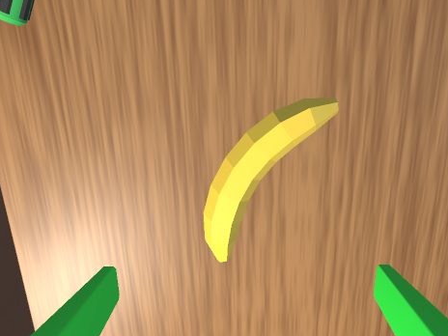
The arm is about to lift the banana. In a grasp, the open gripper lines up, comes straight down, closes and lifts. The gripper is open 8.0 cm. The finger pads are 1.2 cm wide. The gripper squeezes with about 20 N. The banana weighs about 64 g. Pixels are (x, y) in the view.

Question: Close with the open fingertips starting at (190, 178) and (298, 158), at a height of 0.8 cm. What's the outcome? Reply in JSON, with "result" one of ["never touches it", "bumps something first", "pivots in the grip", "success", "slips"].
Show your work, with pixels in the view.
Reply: Way in: clear.
The fingers overlap it by 1.8 cm from their tips.
Width at the pads: 5.3 cm
Once gripped, the pads press on it about 5° from head-on.
Weight: about 64 g
Center of mass: (251, 173), 0.5 cm horizontally from the middle of where it's gripped
The pads can hold that.
Answer: {"result": "success"}
